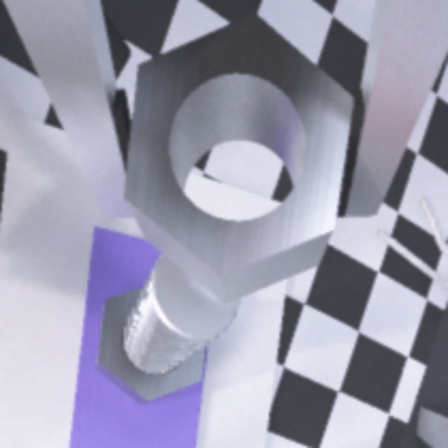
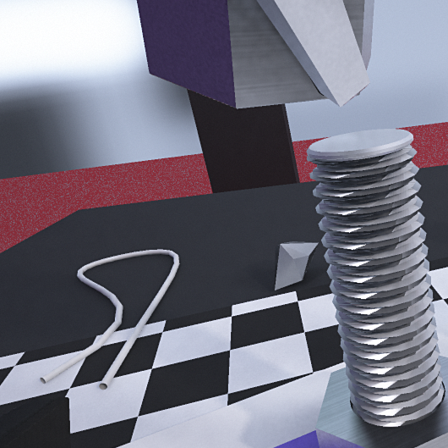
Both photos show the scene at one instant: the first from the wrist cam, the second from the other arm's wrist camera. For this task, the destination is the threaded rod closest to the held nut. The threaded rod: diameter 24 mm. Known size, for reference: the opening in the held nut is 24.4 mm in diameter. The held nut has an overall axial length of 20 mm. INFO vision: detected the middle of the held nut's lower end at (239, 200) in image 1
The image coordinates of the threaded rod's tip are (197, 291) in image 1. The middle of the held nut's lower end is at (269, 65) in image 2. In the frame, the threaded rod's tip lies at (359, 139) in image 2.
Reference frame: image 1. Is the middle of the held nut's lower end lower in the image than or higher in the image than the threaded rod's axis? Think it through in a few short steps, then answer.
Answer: Lower end at (239, 200), threaded rod at (197, 291)
Gap along the axis ≈ 17.6 mm
Pushed straight on, it lands at (217, 232)
Its miss has a component of 61.7 px toward the top of the picture
Scale that way ≈ 4.15 px/mm
Offset = 61.7 / 4.15 = 14.9 mm
Final answer: Higher
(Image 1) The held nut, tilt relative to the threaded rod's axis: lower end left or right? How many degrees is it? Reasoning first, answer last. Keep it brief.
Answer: Lower end at (239, 200)
20 mm back along its center line: (237, 149)
If it were straight, that would be at (274, 150)
The difference has a component of 35.5 px left
At about 5.3 px/mm, that's 35.5 / 5.3 = 6.7 mm
Its upper end leans asin(6.7 / 20) = 20° that way, so its lower end points right
Final answer: Right, 20°
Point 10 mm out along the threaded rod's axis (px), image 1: (207, 279)
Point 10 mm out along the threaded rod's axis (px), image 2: (352, 92)
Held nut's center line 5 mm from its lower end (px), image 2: (267, 39)
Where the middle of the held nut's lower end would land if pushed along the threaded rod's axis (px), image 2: (286, 152)
